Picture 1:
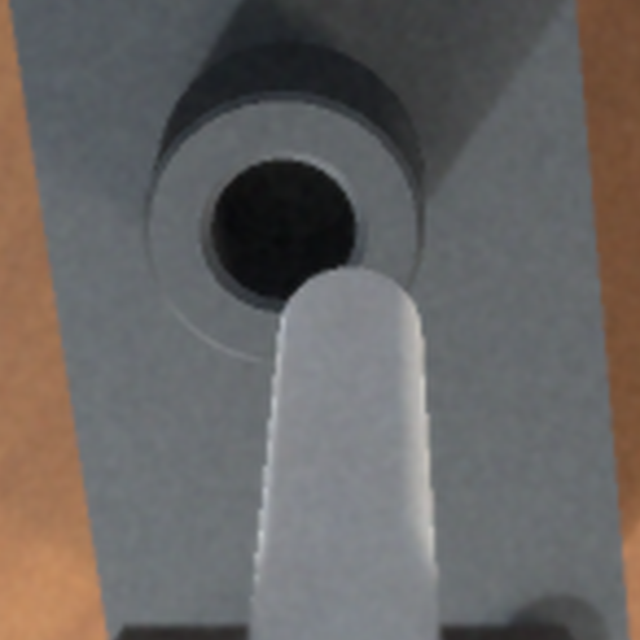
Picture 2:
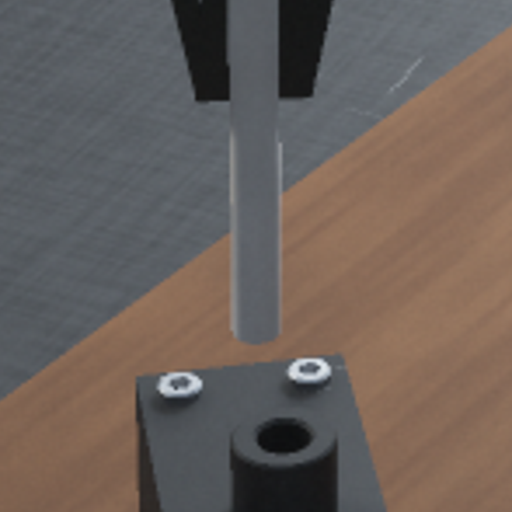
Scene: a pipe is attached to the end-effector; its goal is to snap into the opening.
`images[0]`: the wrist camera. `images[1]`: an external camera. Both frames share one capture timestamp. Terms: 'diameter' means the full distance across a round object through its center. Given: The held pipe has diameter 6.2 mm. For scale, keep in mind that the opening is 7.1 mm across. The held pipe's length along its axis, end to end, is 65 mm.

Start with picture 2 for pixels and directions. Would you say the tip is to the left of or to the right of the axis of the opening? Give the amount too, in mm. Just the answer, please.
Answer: 3.3 mm left

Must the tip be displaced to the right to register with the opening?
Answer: Yes

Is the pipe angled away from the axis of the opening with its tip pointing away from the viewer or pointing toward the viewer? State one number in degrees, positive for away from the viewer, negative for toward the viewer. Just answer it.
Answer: 0
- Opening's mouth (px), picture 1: [283, 232]
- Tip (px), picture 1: [350, 335]
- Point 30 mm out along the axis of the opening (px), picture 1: [262, 430]
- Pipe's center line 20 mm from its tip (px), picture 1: [347, 491]
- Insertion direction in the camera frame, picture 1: [0.00, -0.36, 0.93]
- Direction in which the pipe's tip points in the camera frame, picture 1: [0.00, -0.36, 0.93]
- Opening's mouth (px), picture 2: [283, 435]
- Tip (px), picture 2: [256, 330]
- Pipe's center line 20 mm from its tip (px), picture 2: [255, 196]
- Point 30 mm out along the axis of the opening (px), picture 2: [282, 237]
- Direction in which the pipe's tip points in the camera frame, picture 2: [-0.05, 0.92, 0.39]
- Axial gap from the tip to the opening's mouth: 16.0 mm
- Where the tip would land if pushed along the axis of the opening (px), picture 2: [257, 435]
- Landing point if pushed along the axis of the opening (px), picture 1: [352, 240]
